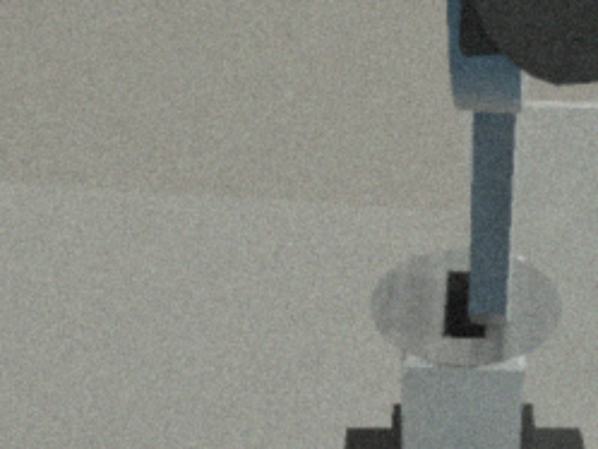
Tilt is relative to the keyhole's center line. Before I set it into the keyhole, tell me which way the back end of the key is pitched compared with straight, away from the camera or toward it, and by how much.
Toward the camera by 3°
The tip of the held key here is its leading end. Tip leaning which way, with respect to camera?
Away from the camera.
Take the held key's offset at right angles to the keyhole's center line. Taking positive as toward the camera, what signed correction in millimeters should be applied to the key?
-1 mm
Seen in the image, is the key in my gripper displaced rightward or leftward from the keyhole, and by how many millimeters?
Rightward, 2 mm
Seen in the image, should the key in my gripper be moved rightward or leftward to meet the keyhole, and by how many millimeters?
Leftward, 2 mm
